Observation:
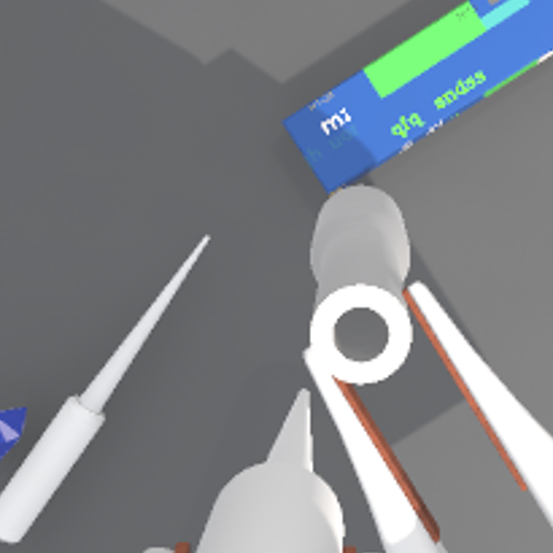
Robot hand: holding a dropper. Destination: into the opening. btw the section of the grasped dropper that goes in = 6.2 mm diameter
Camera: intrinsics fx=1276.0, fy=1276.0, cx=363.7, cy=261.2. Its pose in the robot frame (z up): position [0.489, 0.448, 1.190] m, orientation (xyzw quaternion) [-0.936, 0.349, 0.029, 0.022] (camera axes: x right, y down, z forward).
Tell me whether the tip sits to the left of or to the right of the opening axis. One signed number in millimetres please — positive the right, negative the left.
-7

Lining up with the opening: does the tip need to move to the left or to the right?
Right

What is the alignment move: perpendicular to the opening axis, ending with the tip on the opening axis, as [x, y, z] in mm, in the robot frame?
[8.6, -1.0, 0.4]

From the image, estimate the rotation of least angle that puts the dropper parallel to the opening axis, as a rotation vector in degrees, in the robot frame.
[3, -3, 0]

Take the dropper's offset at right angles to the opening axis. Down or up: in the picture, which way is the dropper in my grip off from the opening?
down

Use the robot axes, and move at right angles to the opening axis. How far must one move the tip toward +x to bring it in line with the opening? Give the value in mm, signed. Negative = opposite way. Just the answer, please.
9

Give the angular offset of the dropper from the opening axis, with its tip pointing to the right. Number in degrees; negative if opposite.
0

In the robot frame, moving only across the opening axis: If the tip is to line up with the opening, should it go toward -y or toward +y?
-y

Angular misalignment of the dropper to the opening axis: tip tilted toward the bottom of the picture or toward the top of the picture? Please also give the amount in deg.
4 deg down

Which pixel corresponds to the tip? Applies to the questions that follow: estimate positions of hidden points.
(303, 393)

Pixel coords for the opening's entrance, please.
(360, 334)

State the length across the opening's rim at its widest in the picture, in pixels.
57

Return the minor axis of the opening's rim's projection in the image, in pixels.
55

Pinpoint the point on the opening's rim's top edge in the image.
(360, 306)

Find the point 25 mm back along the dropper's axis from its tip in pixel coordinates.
(294, 441)

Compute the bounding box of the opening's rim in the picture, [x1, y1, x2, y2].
[332, 307, 389, 362]

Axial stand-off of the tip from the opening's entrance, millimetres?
Hard to tell from nearly end-on: roughly 5 to 23 mm. A look from the side would help.

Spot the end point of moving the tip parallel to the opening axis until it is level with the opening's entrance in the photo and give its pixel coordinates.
(307, 371)
